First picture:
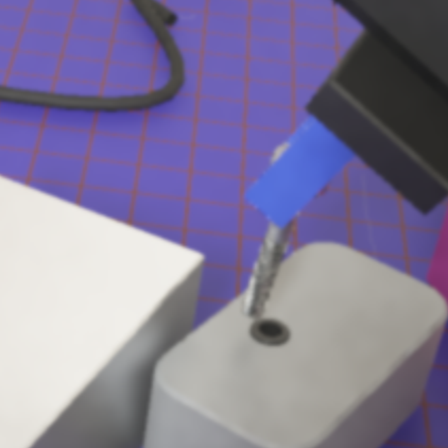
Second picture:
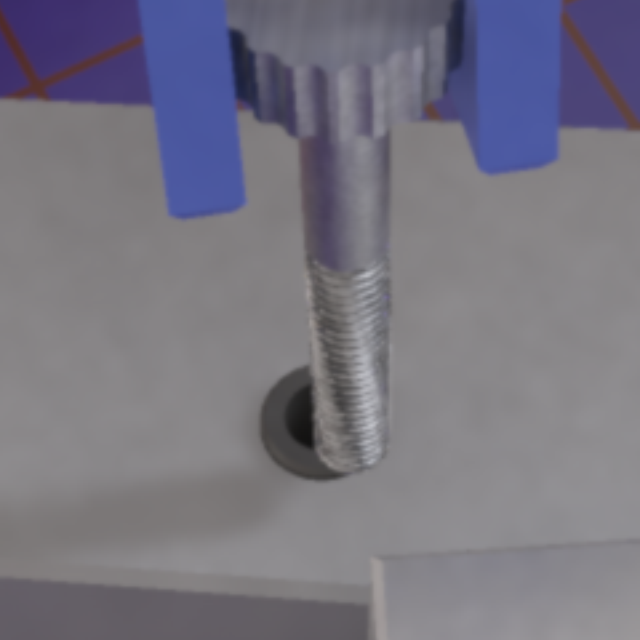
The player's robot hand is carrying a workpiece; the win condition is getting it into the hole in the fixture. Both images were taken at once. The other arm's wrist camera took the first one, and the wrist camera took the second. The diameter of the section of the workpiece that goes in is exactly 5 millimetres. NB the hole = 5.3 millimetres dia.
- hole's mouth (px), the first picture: (270, 329)
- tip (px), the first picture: (251, 312)
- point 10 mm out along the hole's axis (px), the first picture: (278, 291)
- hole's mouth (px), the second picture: (322, 416)
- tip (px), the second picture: (352, 443)
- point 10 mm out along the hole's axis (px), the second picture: (320, 337)
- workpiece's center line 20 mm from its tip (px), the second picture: (346, 238)
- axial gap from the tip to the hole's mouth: 3.9 mm
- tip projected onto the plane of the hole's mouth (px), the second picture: (352, 471)
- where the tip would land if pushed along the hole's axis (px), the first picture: (248, 326)

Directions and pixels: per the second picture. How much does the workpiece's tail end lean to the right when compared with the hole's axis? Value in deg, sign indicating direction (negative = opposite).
-1

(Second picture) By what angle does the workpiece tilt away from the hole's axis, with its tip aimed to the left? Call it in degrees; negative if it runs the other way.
-1

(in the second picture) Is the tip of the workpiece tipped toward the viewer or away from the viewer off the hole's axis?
toward

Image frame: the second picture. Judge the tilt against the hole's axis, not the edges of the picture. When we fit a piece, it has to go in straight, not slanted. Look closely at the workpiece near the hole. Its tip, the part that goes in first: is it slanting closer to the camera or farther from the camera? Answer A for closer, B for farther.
A

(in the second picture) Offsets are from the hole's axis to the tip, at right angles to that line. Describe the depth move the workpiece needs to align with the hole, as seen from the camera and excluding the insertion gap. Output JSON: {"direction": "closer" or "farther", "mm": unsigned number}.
{"direction": "farther", "mm": 4.2}

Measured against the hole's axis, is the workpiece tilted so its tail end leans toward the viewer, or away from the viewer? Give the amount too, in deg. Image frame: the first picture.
toward, 1°
